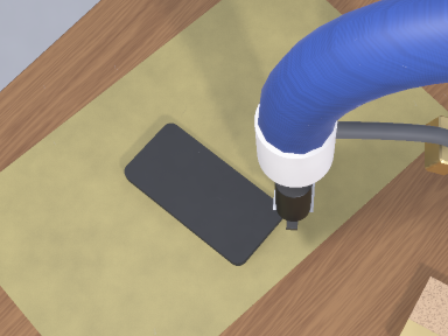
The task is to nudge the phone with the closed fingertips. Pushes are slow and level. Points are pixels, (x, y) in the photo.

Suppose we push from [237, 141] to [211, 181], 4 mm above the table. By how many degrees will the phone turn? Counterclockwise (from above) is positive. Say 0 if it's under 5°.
0
